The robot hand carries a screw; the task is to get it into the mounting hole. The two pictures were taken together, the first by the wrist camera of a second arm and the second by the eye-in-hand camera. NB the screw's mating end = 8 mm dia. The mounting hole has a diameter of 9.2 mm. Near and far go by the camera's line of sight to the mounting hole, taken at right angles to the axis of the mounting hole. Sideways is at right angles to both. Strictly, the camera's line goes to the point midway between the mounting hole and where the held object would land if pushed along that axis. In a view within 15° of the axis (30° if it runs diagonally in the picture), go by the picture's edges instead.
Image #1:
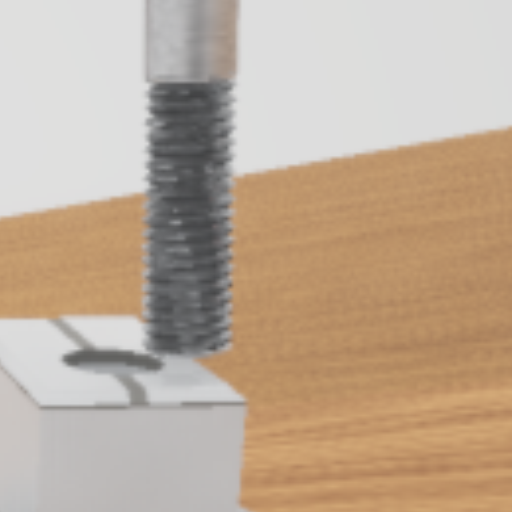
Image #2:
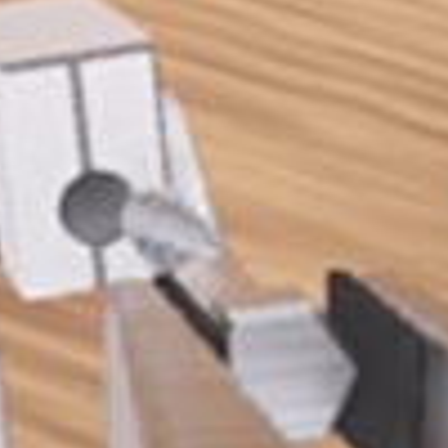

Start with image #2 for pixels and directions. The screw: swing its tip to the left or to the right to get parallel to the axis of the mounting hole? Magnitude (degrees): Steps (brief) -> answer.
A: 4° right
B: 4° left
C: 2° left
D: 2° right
Tip at (158, 218)
30 mm back along its center line: (226, 309)
If it were straight, that would be at (240, 309)
The difference has a component of 14.3 px to the left
At about 10.73 px/mm, that's 14.3 / 10.73 = 1.3 mm
Its rear end leans asin(1.3 / 30) = 2° that way, so its tip points to the right
Final answer: C

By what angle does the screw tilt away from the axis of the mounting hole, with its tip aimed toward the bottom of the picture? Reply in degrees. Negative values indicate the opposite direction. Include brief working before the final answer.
Tip at (158, 218)
30 mm back along its center line: (226, 309)
If it were straight, that would be at (240, 309)
The difference has a component of 0.2 px toward the top of the picture
At about 10.17 px/mm, that's 0.2 / 10.17 = 0.0 mm
Its rear end leans asin(0.0 / 30) = 0° that way
Final answer: 0
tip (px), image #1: (185, 348)
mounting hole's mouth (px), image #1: (112, 361)
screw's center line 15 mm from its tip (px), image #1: (188, 187)
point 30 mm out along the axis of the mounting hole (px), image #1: (129, 38)
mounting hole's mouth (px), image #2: (98, 207)
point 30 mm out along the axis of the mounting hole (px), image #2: (169, 296)
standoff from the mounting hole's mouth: 1.6 mm
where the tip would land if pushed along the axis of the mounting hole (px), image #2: (154, 214)
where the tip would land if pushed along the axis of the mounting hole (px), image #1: (184, 365)

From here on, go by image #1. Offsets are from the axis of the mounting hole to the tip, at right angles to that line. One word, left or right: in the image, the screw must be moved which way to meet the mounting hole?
left
